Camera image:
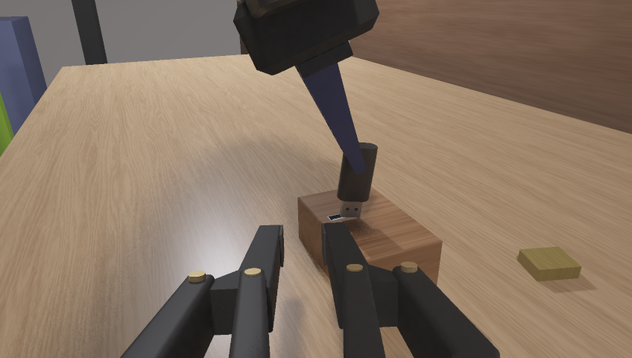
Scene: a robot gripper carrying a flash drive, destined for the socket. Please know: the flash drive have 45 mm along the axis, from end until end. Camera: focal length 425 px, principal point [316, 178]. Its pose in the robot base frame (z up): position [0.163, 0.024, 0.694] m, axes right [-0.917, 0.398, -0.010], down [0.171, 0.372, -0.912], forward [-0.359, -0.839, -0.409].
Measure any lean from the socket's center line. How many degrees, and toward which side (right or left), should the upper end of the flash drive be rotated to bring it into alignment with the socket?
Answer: 7° to the left

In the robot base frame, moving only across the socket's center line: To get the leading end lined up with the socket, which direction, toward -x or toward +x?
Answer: +x

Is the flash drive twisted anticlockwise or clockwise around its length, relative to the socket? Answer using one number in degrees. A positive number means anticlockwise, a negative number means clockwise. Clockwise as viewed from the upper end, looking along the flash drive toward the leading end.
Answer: -15

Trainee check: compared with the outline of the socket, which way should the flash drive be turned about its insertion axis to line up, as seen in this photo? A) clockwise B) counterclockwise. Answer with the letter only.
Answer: B

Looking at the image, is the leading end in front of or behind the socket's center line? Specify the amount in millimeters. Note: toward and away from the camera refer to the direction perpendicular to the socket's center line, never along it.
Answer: In front, 3 mm

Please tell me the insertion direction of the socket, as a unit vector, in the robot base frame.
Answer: [0.00, 0.00, -1.00]

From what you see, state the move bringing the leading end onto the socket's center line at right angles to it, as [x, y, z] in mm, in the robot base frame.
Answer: [4.4, -5.3, 0.0]

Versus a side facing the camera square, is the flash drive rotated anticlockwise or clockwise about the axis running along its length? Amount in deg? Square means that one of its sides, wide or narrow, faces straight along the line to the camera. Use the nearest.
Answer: Anticlockwise, 17°

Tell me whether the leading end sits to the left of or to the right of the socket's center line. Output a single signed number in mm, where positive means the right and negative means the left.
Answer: +6

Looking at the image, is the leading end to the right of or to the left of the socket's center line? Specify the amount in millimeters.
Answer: Right, 6 mm
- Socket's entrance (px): [339, 216]
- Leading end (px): [349, 215]
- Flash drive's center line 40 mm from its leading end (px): [359, 153]
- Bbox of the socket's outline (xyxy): [327, 212, 350, 220]
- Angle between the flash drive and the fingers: 30°
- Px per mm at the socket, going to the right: 1.6
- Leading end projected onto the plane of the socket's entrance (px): [349, 218]
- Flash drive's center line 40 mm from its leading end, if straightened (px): [351, 153]
